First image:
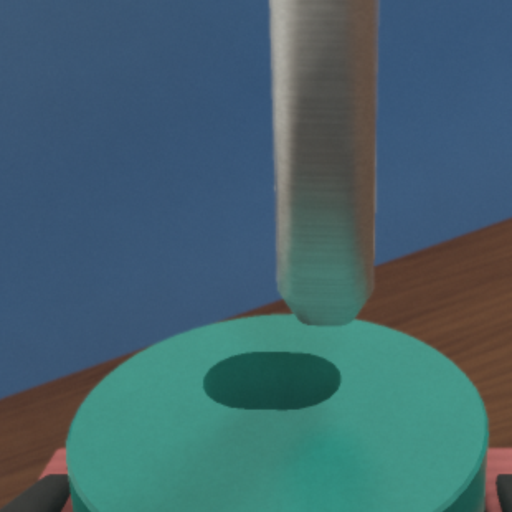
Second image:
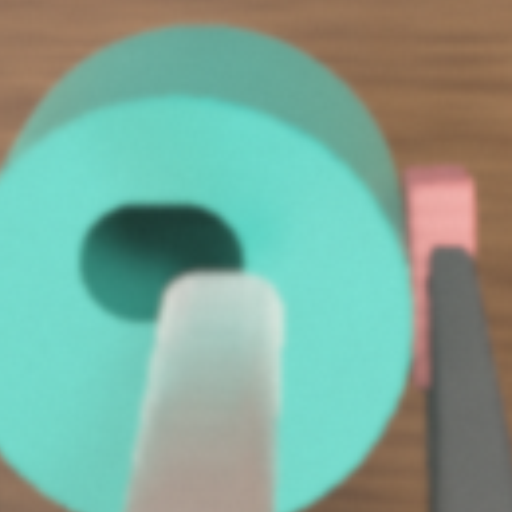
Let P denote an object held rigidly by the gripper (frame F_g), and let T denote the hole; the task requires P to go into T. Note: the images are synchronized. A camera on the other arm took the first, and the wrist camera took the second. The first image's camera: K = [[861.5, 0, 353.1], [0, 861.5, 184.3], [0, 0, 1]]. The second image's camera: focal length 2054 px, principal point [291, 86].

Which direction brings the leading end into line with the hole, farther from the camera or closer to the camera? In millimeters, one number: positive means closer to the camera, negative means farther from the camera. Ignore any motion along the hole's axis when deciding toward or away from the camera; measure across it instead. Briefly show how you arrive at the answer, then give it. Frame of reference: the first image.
The first image: leading end at [325, 316], hole at [272, 379]
The second image: leading end at [223, 295], hole at [161, 263]
Let g be the gap along the axis, d the offset away from the first image's camera, and s the offset to the right in the first image
s ≈ 6.7 mm
In the first image it looks 6.9 mm out along the axis: 0.85 g + 0.53 d - 0.02 s = 6.9
In the second image it looks 1.6 mm out along the axis: 0.32 g - 0.88 d - 0.34 s = 1.6
Solving: g = 9.0 mm, d = -1.1 mm
Final answer: -1.1
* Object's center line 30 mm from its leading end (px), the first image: [324, 71]
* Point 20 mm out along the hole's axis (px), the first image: [266, 230]
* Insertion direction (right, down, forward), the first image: [0.00, 0.94, 0.34]
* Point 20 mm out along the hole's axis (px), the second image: [144, 330]
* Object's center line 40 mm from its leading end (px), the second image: [204, 470]
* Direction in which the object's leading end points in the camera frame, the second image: [0.01, -0.25, 0.97]
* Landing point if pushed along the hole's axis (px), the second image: [228, 266]
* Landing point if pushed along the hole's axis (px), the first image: [326, 381]
